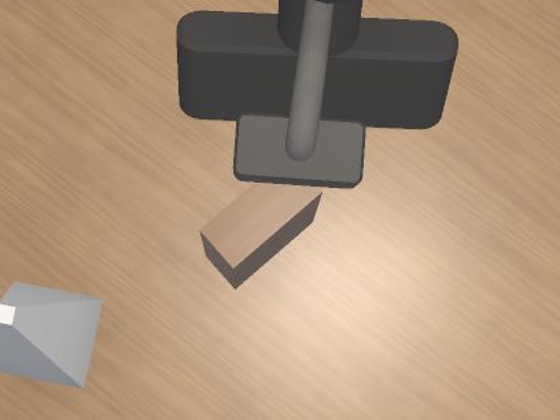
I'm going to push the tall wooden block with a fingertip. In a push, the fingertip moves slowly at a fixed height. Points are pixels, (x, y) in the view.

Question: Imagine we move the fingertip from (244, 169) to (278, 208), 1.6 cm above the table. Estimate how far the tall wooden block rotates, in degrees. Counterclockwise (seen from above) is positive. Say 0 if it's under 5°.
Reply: -23
